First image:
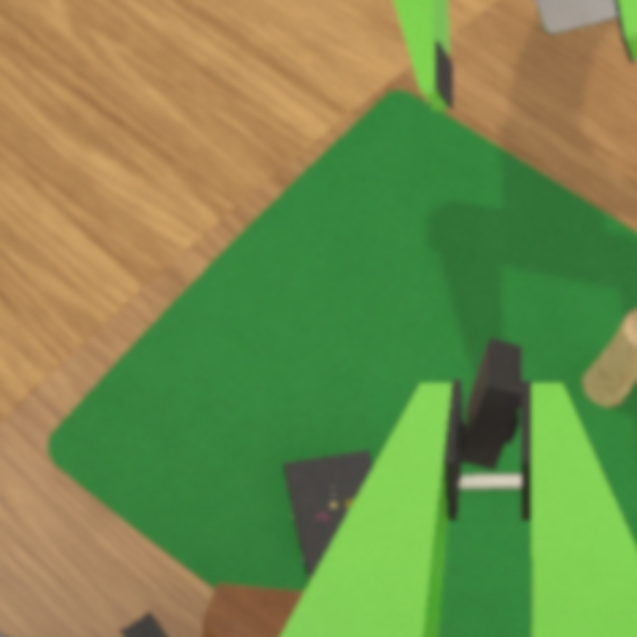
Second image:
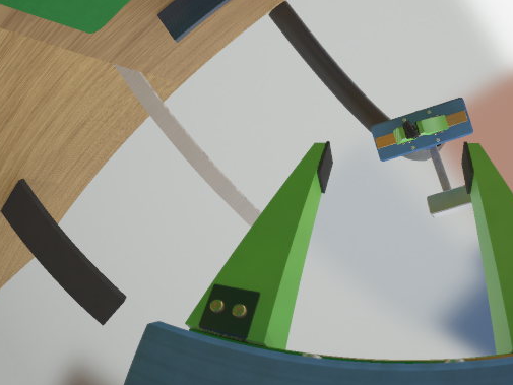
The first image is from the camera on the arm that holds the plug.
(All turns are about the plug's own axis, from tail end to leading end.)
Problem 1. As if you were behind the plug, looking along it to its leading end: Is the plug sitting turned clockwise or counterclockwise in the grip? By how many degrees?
clockwise, 18°
